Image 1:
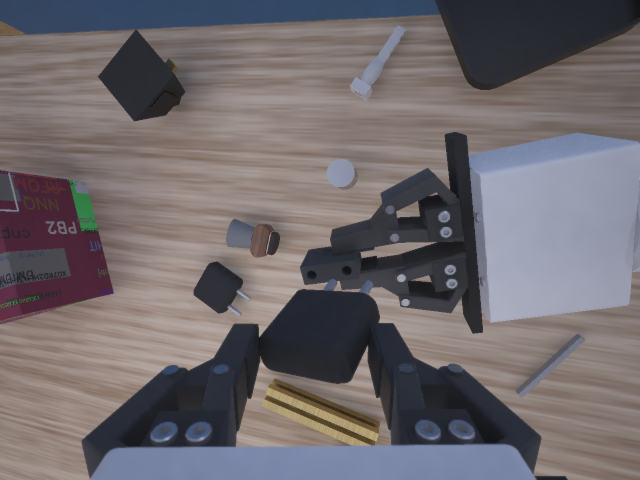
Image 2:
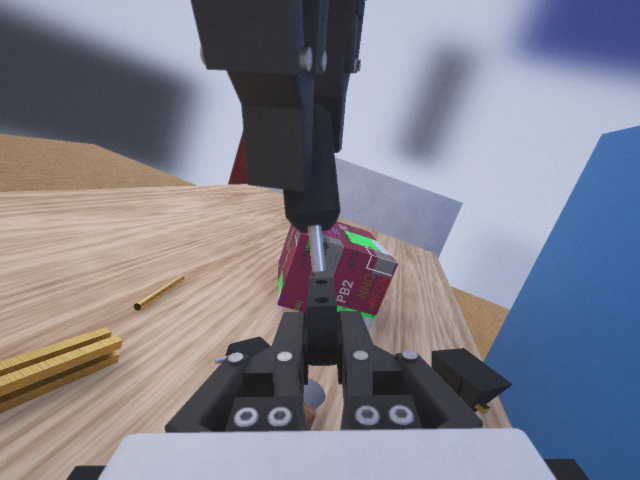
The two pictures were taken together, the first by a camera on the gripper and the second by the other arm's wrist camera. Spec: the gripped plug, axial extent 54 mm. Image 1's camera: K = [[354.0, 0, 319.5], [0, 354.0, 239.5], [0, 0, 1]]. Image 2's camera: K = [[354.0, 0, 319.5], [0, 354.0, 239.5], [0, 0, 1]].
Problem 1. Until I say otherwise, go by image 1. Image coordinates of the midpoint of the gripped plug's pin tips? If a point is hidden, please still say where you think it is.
(351, 282)
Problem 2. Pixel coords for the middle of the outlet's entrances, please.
(329, 272)
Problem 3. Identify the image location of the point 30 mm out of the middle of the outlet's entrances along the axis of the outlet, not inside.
(318, 303)
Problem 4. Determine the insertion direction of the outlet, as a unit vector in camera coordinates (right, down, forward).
[0.18, -0.38, 0.91]
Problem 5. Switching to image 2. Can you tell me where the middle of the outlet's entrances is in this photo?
(321, 290)
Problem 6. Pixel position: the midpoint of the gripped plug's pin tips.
(319, 272)
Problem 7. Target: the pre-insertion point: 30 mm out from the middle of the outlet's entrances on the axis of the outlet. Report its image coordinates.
(320, 216)
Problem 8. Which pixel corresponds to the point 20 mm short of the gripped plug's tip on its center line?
(313, 216)
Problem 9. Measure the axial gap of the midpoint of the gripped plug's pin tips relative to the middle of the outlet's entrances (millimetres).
12 mm
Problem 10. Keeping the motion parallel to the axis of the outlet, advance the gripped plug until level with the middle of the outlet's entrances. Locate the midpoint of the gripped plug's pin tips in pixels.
(319, 303)
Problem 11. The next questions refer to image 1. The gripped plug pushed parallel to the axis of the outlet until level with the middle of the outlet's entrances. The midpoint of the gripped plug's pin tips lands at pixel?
(353, 271)
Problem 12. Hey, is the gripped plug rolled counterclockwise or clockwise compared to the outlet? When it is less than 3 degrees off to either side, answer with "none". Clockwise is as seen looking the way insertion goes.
none
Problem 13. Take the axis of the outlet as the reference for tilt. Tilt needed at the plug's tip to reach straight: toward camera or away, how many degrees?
Away, 12°
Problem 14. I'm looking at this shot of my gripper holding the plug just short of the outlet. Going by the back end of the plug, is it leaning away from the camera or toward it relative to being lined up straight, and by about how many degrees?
Away from the camera, 12°
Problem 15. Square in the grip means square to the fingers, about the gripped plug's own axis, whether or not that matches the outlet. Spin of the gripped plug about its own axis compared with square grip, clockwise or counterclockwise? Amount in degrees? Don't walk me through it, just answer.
Counterclockwise, 18 degrees
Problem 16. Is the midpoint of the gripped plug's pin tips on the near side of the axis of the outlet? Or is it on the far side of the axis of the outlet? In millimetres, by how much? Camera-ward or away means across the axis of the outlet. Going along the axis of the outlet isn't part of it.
Near side, 5 mm
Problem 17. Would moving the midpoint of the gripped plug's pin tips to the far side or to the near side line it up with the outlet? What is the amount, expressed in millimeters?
Far side, 5 mm
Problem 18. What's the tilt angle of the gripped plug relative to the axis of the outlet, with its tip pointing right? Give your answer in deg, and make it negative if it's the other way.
14
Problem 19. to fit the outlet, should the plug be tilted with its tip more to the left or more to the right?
left
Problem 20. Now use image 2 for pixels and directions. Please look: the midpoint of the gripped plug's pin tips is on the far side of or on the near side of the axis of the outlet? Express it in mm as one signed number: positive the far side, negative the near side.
-13
